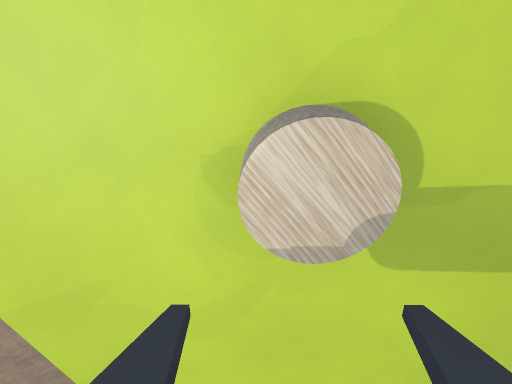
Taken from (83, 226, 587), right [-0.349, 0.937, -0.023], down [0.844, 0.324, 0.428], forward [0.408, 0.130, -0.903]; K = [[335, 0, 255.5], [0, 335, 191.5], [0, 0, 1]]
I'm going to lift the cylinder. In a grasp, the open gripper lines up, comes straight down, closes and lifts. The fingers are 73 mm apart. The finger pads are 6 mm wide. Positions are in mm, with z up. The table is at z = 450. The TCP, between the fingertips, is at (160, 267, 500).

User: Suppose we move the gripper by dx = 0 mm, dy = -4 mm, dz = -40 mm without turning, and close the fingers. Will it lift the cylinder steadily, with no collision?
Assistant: No.
